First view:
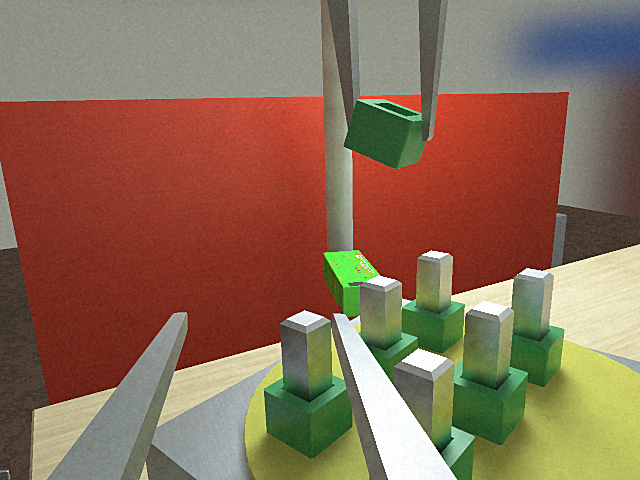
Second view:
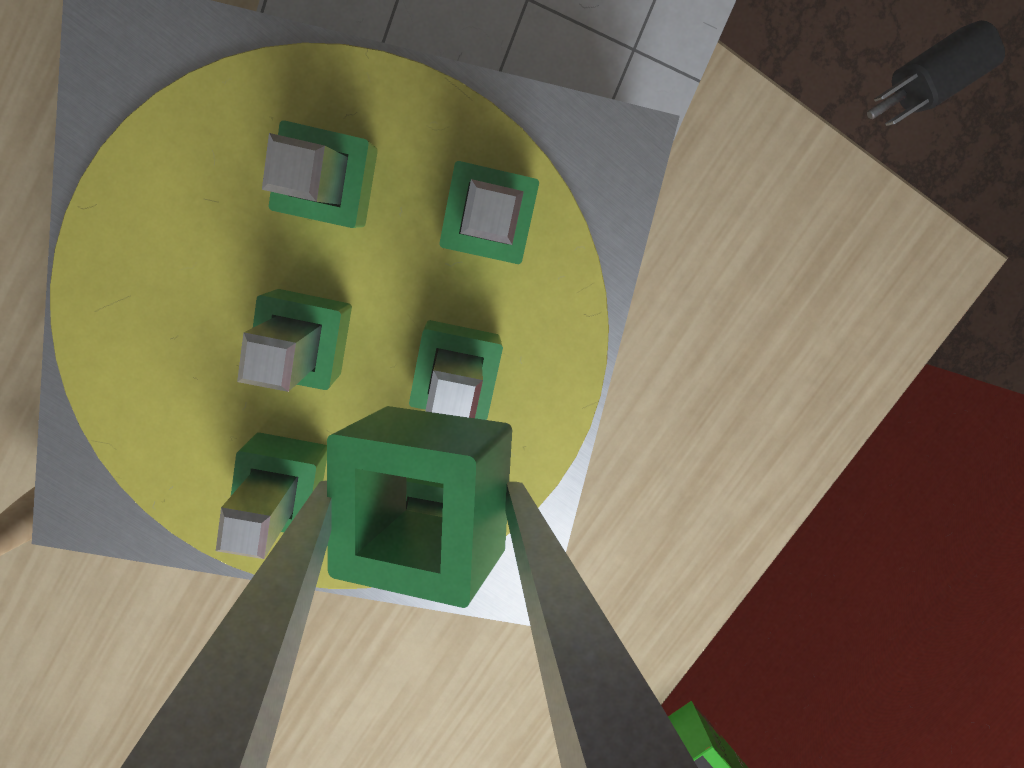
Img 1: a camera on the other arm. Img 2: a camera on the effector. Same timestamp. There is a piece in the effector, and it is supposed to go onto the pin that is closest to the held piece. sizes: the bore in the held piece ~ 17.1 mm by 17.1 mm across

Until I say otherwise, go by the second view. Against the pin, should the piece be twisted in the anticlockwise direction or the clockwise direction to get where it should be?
clockwise
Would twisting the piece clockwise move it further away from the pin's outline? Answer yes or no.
No
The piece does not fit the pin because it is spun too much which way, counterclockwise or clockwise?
counterclockwise
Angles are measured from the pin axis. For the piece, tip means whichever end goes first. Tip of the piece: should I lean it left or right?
Left.
